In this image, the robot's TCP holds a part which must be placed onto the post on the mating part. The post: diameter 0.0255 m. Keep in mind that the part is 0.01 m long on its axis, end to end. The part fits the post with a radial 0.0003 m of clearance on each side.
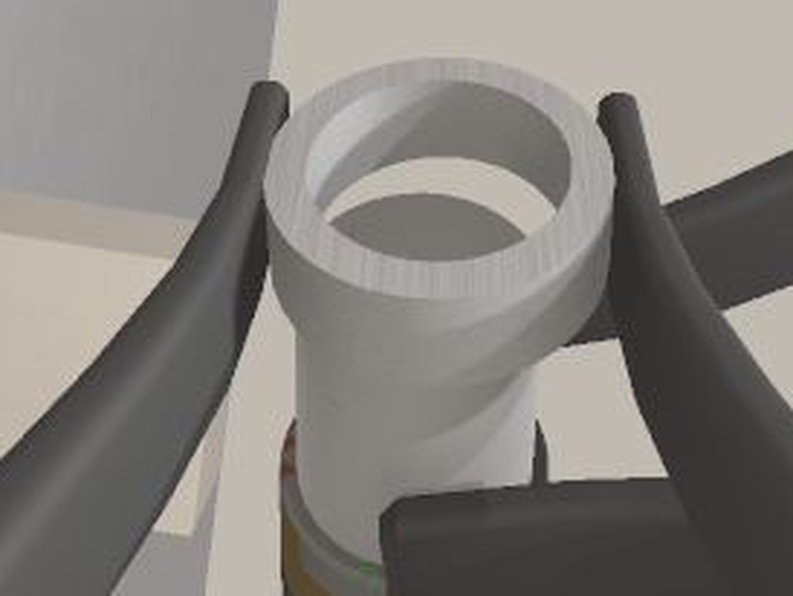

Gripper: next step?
Swing the part's tail end 2 degrees right and 2 degrees away from the camera, pivoting on its leading end. Move the part 1.9 mm left and 0.9 mm toward the camera. Then slide it straight on.
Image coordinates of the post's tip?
[420, 277]
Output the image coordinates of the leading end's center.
[440, 243]
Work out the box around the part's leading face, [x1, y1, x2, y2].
[270, 134, 609, 388]
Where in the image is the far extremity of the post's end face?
[424, 193]
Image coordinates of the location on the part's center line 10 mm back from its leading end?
[439, 164]
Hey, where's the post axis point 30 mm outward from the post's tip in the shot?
[429, 19]
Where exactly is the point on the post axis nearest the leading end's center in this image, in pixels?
[421, 250]
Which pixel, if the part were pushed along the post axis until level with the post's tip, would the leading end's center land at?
[439, 271]
